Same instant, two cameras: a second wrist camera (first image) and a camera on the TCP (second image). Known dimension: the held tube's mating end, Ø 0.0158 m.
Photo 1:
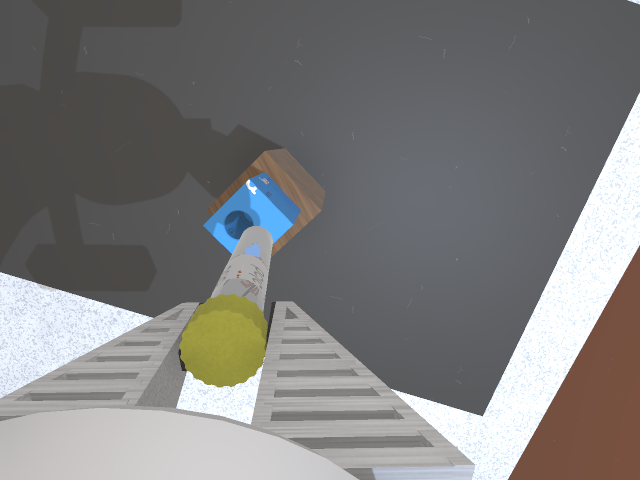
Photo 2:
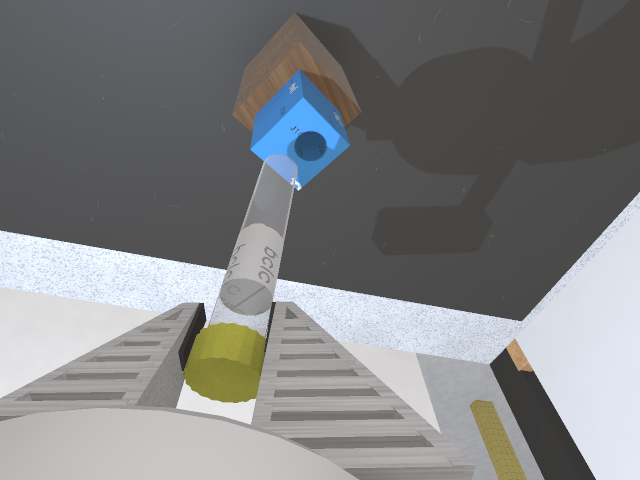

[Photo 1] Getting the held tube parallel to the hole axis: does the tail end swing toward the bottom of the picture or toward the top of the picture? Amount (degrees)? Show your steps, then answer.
Leading end at (256, 241)
50 mm back along its center line: (247, 272)
If it were straight, that would be at (230, 274)
The difference has a component of 1.4 px toward the top of the picture
At about 2.56 px/mm, that's 1.4 / 2.56 = 0.5 mm
Its tail end leans asin(0.5 / 50) = 1° that way, so its leading end points toward the bottom of the picture
Answer: 1° down

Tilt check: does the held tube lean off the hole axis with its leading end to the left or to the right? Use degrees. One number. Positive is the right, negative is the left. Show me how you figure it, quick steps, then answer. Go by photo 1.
Leading end at (256, 241)
50 mm back along its center line: (247, 272)
If it were straight, that would be at (230, 274)
The difference has a component of 16.5 px to the right
At about 2.66 px/mm, that's 16.5 / 2.66 = 6.2 mm
Its tail end leans asin(6.2 / 50) = 7° that way, so its leading end points to the left
Answer: -7

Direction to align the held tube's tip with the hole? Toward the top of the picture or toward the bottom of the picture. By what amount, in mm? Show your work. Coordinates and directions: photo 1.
Leading end at (256, 241), hole at (238, 225)
Gap along the axis ≈ 26.6 mm
Pushed straight in, it lands at (266, 229)
Its miss has a component of 3.7 px toward the bottom of the picture
Scale that way ≈ 1.75 px/mm
Offset = 3.7 / 1.75 = 2.1 mm
Answer: 2.1 mm up
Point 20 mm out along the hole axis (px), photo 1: (229, 233)
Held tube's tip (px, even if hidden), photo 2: (280, 168)
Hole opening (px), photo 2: (310, 147)
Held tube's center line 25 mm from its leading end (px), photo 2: (272, 198)
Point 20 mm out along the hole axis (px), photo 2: (313, 165)
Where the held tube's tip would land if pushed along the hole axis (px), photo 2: (280, 144)
